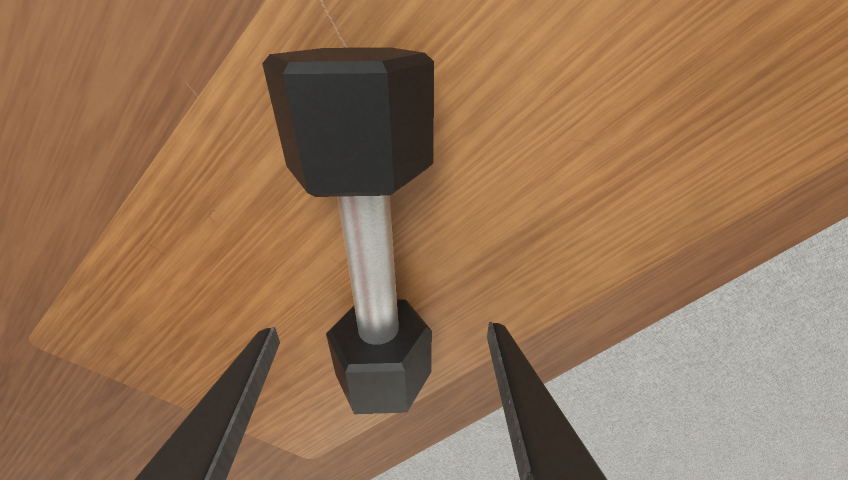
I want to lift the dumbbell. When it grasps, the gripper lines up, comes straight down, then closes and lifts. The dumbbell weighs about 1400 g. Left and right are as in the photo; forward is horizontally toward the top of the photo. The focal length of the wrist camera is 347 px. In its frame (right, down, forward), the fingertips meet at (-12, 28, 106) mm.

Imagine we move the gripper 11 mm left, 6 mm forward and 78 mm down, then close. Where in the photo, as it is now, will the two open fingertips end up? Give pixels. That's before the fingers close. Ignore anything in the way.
(303, 199) and (436, 198)

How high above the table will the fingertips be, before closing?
21 mm

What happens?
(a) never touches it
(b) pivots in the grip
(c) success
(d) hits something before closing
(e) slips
b

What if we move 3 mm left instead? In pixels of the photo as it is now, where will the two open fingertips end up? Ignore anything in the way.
(267, 334) and (477, 329)

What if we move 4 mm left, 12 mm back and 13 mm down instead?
(286, 328) and (466, 324)
